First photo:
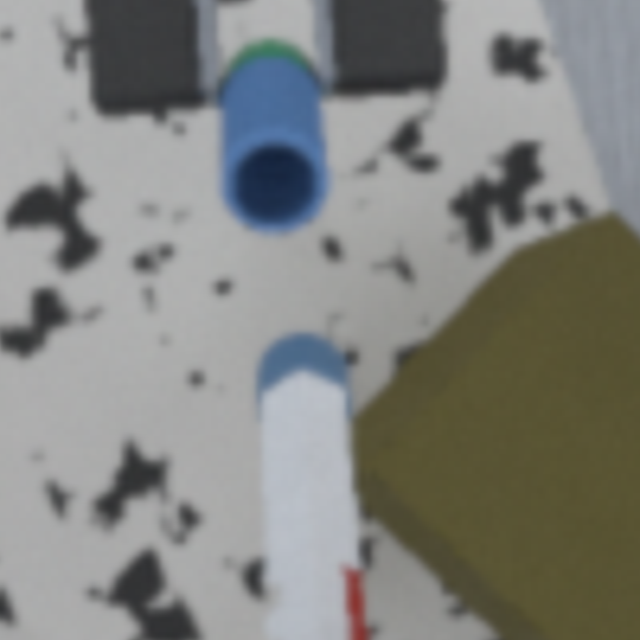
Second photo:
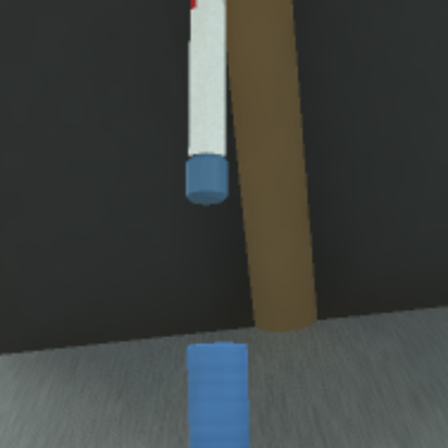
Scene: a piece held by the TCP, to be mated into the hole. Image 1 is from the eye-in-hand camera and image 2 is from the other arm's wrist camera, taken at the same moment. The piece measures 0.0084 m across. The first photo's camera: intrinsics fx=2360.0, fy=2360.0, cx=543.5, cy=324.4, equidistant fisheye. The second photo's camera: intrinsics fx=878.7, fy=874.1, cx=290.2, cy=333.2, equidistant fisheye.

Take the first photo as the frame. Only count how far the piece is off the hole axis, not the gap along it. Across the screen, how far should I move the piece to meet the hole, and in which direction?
2 mm to the left
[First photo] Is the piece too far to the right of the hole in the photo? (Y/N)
Y
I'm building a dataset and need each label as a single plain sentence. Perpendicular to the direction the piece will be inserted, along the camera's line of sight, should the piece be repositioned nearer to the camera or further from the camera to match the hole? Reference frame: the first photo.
It should be repositioned nearer to the camera.
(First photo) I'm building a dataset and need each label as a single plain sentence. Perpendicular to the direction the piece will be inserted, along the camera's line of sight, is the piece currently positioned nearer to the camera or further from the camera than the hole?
It is positioned further from the camera.
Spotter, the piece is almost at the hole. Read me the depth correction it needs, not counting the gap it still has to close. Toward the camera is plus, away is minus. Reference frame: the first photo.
+7 mm
